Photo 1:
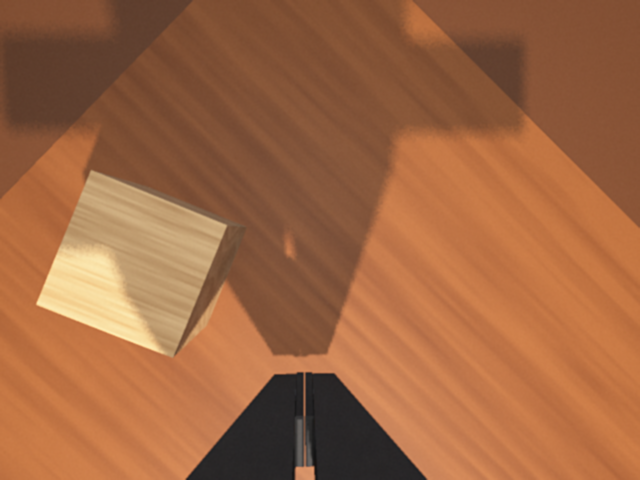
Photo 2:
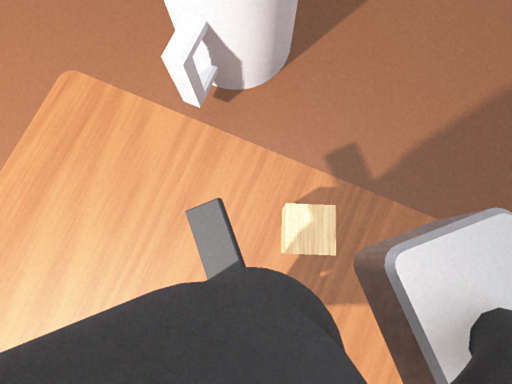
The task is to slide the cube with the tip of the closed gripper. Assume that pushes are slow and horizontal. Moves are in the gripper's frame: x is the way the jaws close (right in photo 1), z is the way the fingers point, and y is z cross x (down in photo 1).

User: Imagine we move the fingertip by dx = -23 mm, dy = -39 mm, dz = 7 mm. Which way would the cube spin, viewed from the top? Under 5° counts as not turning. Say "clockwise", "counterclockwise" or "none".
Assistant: counterclockwise
